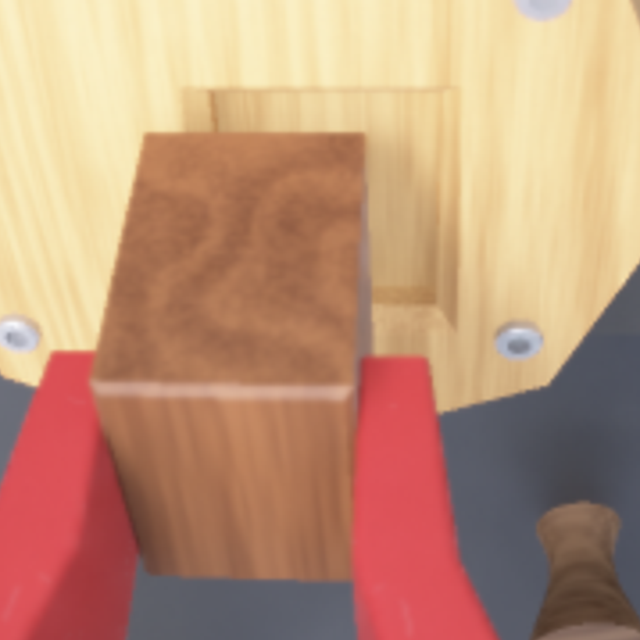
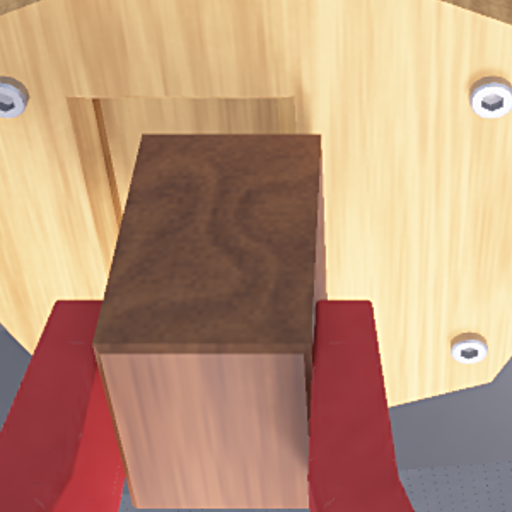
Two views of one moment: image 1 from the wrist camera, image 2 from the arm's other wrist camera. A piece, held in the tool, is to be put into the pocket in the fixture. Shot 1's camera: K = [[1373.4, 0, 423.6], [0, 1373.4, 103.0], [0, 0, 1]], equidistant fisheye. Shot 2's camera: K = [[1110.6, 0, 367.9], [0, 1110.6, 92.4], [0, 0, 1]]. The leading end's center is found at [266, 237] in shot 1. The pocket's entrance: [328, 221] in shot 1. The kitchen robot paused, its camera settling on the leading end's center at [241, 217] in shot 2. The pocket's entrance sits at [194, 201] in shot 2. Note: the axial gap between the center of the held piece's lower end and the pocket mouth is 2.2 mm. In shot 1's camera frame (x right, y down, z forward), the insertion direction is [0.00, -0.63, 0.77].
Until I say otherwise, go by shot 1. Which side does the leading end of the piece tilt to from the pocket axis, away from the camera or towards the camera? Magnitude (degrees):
0°

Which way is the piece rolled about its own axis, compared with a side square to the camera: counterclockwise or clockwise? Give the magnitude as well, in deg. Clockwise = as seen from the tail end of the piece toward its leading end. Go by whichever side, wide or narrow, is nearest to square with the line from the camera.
9° counterclockwise

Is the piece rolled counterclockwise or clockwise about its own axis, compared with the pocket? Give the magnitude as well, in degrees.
0°

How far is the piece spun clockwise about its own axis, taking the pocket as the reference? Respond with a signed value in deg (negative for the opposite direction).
0
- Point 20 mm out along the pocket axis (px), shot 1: [316, 395]
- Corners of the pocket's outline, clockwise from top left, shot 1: [205, 106], [438, 106], [436, 320], [234, 318]
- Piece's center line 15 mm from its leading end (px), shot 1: [251, 367]
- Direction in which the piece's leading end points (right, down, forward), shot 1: [0.00, -0.63, 0.77]
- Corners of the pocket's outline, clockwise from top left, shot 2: [87, 110], [275, 110], [287, 281], [123, 281]
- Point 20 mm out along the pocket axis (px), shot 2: [169, 346]
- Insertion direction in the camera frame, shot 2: [0.00, -0.63, 0.77]
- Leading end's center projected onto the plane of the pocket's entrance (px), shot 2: [243, 202]
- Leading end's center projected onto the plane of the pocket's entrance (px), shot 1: [268, 219]
